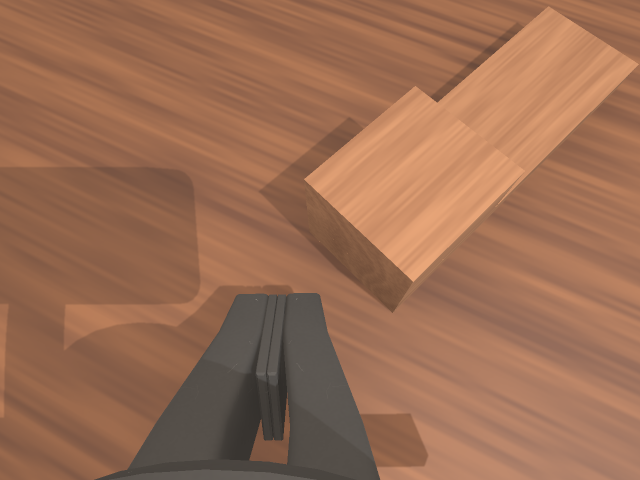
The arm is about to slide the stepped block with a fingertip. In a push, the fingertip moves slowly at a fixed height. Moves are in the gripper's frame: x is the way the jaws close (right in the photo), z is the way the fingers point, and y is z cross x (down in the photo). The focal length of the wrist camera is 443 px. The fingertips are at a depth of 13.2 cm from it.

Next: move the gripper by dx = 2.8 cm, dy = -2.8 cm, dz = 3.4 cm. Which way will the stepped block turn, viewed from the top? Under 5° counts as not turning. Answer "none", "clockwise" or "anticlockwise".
clockwise
